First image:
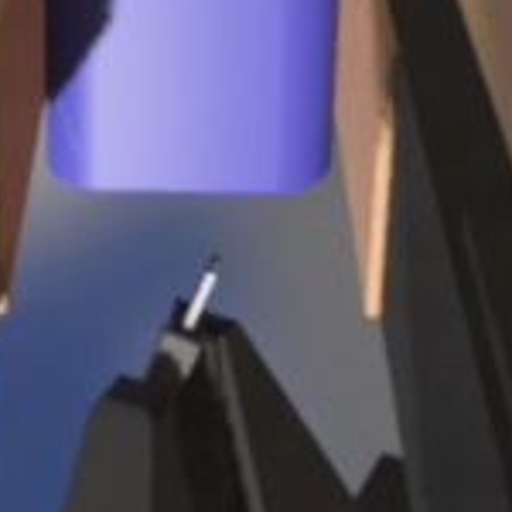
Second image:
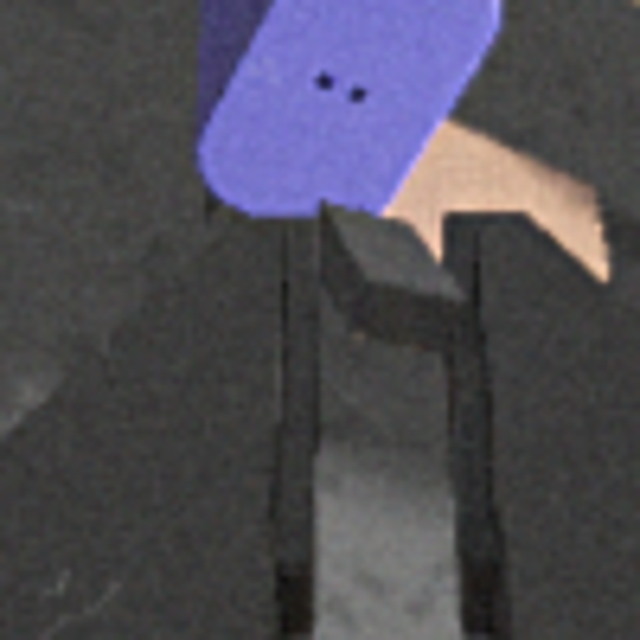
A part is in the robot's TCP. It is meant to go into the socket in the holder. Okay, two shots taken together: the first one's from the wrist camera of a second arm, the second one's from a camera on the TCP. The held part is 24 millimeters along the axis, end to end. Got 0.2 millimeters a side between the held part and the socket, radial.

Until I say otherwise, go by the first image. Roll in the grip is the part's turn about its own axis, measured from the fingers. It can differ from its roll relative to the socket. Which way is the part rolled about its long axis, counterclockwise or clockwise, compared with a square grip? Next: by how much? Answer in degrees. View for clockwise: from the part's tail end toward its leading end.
Can't tell exactly from this view: probably between 42° clockwise and 8° clockwise. I'd look again from closer, or from another side.
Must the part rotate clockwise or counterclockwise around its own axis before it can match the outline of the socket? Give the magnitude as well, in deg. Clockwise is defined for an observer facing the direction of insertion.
Unclear from this view: somewhere between 24° clockwise and 10° counterclockwise. A closer look or another angle would help.
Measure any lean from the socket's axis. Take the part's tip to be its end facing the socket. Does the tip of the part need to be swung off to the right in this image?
No.
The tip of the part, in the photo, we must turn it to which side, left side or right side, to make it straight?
left
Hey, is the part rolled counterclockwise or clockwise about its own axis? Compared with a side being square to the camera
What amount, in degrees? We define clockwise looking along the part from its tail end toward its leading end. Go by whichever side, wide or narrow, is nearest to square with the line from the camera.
Can't tell exactly from this view: somewhere between 22° clockwise and 23° counterclockwise. A closer look or another angle would help.
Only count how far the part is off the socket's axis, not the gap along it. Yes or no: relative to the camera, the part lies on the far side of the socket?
No
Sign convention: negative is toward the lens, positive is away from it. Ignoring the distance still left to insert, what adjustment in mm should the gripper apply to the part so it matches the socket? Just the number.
0.8
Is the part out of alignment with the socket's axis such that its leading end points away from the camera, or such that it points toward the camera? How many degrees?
toward, 2°
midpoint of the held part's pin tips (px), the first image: [214, 264]
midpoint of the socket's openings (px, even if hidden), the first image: [193, 149]
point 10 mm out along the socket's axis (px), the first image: [191, 241]
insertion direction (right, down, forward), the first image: [0.02, -0.95, -0.32]
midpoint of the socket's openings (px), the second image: [340, 89]
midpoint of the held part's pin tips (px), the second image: [341, 209]
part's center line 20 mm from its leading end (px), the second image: [394, 295]
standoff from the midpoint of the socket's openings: 12.0 mm
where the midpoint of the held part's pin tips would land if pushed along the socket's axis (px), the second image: [336, 117]
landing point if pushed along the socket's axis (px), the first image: [217, 153]
